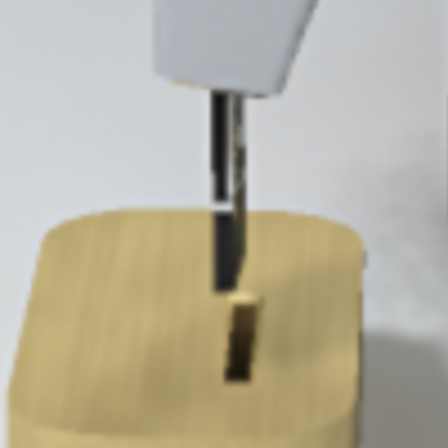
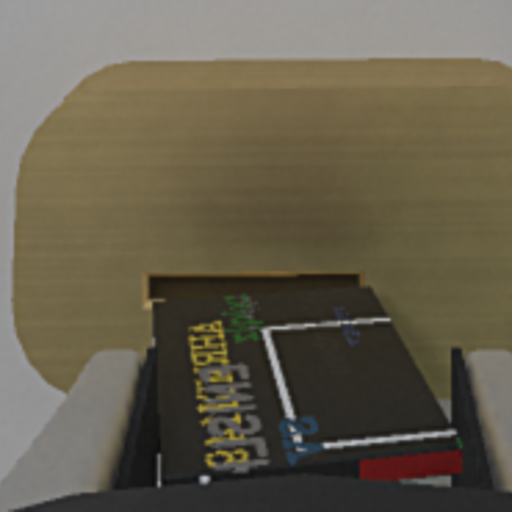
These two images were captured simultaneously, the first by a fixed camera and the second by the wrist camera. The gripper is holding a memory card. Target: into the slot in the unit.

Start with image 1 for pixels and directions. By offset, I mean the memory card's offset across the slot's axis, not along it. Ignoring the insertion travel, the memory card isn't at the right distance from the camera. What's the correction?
Bring it closer to the camera.

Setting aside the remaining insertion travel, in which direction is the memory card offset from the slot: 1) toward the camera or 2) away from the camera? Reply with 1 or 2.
2

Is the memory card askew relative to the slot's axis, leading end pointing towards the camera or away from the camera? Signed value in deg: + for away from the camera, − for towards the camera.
-10

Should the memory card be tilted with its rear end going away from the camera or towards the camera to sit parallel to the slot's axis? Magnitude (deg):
10° towards

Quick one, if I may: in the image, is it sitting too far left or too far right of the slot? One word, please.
left

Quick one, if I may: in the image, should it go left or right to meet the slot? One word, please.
right

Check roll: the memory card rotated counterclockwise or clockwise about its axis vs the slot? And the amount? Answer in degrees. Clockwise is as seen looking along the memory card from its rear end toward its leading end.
0°
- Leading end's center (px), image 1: [230, 274]
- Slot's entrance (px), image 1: [241, 337]
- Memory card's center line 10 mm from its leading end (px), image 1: [229, 174]
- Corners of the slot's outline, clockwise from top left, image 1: [233, 296], [258, 296], [249, 380], [222, 380]
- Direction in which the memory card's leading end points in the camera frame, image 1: [0.01, 0.99, 0.13]
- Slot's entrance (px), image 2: [253, 289]
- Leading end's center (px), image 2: [263, 303]
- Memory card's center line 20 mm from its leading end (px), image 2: [292, 397]
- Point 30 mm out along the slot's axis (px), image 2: [235, 445]
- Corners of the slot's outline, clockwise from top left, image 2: [147, 278], [359, 276], [360, 300], [147, 302]
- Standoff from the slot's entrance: 0.006 m
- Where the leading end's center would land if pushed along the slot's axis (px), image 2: [265, 278]
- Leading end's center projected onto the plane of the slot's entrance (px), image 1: [230, 332]

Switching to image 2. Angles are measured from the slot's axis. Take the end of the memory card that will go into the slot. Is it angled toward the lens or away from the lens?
Away from the lens

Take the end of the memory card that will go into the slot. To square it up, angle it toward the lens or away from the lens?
Toward the lens
